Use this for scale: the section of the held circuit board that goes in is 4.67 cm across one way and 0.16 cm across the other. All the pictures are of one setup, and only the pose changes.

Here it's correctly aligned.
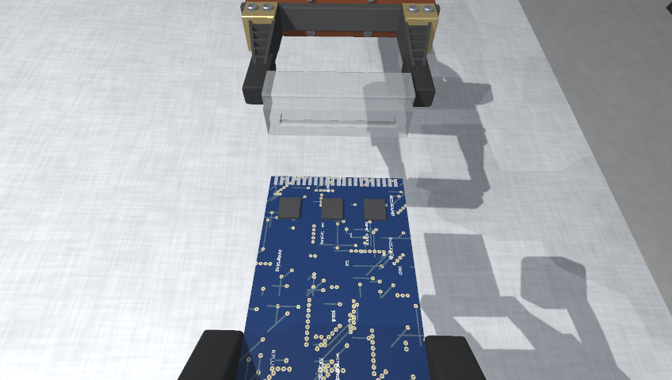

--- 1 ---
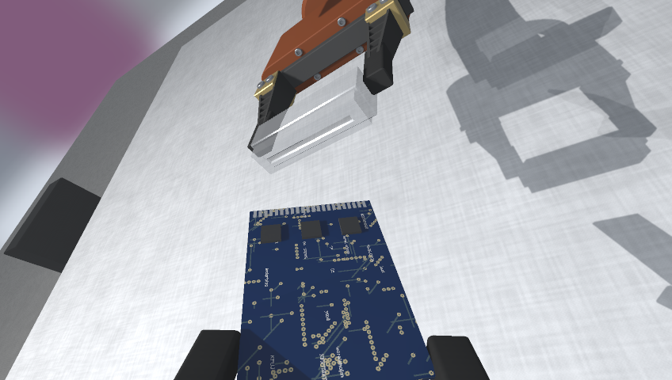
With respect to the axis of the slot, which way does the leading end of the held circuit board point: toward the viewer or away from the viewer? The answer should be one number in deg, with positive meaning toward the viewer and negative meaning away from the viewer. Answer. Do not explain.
-13

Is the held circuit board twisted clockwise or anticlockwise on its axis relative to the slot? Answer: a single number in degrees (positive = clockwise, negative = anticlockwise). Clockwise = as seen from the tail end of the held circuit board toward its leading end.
+36

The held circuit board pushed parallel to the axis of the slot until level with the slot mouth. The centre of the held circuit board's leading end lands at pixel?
[321, 151]

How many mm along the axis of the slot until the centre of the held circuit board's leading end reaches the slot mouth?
33.6 mm

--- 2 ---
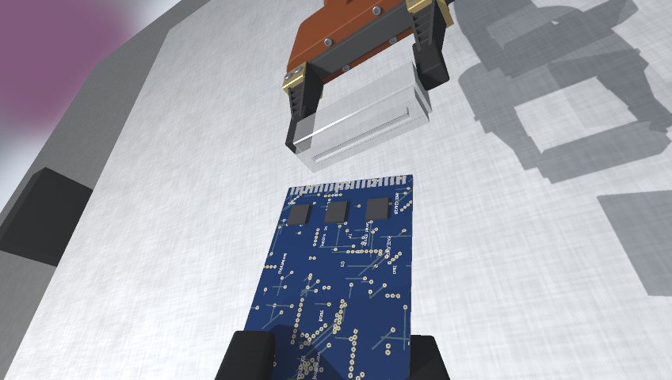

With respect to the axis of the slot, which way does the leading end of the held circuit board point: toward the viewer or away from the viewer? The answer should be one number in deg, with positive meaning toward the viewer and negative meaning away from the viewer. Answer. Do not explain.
+2

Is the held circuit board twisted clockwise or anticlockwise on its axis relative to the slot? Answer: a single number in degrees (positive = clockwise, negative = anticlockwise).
+15

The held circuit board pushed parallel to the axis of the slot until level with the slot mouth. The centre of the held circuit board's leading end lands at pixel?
[349, 129]

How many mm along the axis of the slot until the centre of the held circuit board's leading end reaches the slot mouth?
30.0 mm

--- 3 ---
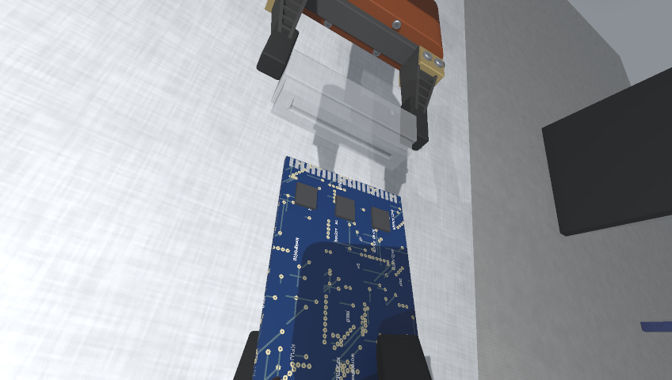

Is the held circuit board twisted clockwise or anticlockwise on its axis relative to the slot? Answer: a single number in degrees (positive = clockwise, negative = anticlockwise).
0

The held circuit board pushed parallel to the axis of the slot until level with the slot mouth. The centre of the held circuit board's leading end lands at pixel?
[353, 129]

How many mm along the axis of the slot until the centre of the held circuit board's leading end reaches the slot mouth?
25.4 mm

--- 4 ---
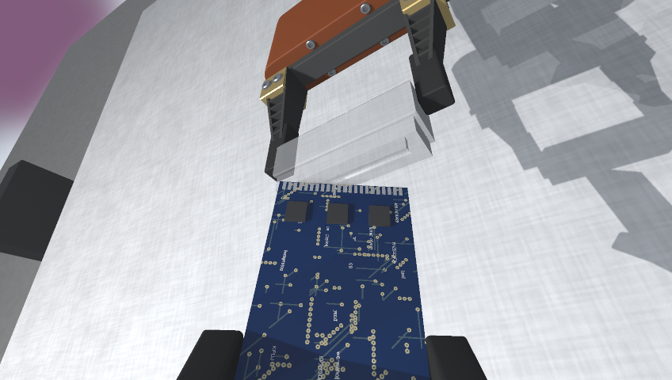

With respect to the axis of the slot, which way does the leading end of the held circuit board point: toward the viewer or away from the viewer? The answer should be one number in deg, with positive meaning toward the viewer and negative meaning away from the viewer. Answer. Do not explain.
-4

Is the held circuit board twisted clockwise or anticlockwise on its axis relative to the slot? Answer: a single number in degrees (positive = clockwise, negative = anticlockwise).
+34

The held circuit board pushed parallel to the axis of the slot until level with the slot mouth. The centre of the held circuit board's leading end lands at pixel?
[343, 178]

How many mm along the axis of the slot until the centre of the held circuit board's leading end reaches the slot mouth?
3.3 mm

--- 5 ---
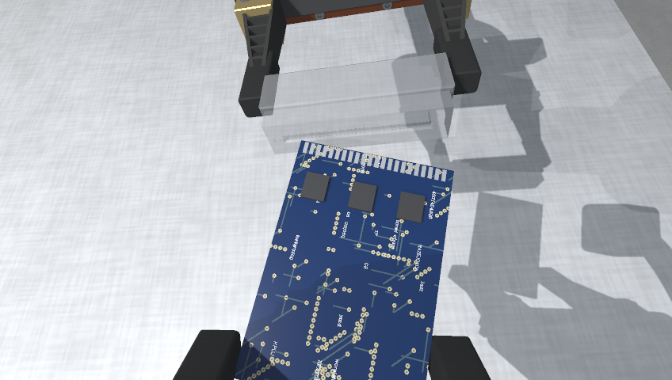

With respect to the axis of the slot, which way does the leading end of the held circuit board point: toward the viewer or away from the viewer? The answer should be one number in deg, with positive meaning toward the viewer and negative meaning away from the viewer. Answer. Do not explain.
+14

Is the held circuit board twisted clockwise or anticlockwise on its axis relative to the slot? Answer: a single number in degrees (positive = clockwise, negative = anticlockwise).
+9

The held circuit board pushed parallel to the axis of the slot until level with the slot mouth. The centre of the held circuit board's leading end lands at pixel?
[373, 130]

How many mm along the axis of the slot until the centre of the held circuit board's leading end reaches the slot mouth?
10.5 mm

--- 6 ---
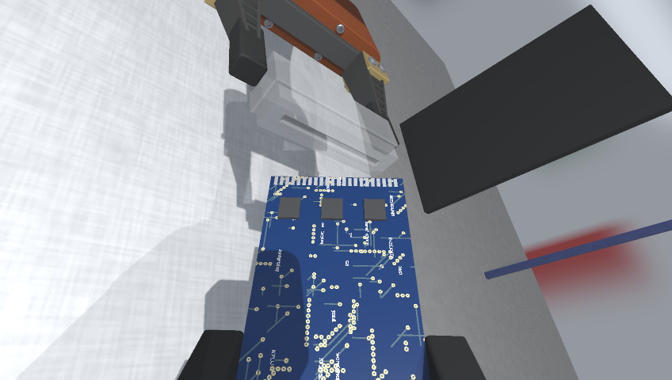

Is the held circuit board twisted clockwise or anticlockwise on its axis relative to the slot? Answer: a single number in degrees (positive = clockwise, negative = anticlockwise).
-40

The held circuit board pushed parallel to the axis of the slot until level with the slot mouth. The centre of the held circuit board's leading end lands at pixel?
[329, 148]

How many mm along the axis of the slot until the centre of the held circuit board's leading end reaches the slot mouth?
15.2 mm

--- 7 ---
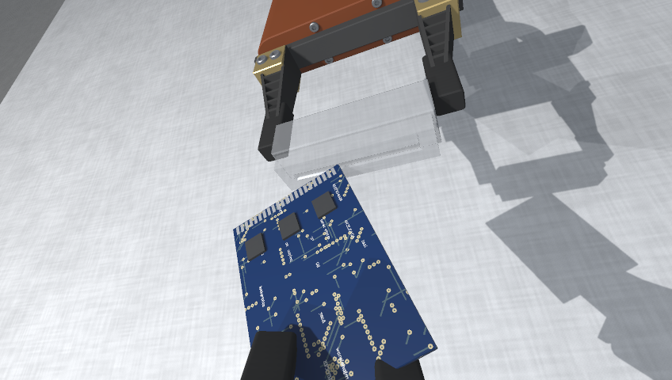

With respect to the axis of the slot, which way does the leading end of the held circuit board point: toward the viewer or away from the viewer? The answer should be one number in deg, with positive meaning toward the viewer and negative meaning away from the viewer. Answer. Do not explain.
-10

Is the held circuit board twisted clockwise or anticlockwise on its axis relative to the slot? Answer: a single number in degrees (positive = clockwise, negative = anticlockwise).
-3

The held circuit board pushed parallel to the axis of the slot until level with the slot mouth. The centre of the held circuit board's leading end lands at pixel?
[288, 178]

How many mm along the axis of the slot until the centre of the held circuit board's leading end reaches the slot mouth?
9.4 mm
